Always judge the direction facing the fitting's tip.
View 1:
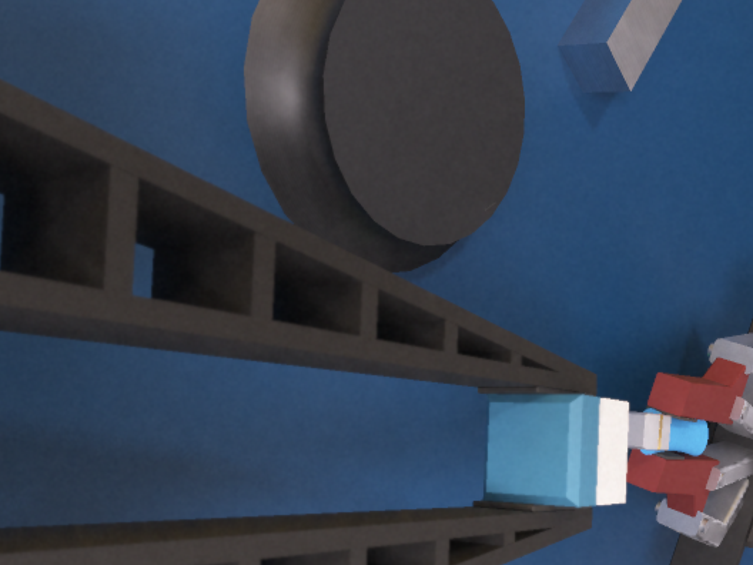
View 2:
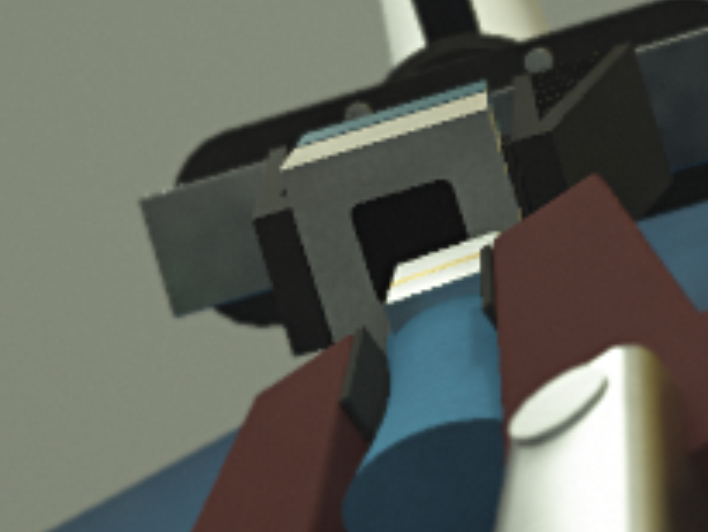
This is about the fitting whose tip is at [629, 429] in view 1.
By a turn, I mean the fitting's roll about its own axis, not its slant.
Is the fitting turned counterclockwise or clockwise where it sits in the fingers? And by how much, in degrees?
counterclockwise, 14 degrees
